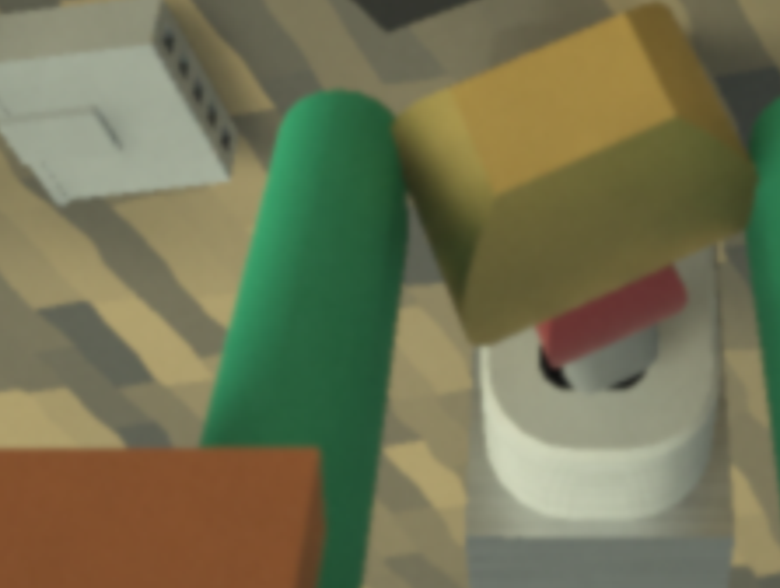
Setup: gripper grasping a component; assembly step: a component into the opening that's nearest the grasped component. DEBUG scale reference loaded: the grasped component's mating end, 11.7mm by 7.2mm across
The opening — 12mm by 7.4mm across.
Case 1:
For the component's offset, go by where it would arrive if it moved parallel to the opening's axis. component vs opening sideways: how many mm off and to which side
2 mm, right
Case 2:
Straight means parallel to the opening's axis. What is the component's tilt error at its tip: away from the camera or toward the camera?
The tip is off by 11.2° away from the camera.
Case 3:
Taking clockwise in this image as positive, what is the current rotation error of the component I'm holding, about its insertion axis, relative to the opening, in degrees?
-23.1°
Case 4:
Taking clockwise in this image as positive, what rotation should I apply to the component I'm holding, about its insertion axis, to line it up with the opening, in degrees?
+23.1°
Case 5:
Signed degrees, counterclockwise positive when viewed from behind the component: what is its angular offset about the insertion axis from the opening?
+23.1
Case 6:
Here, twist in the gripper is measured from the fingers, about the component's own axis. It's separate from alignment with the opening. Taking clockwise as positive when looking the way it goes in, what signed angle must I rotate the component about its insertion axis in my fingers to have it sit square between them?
23.5°
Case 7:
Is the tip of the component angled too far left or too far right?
Too far right
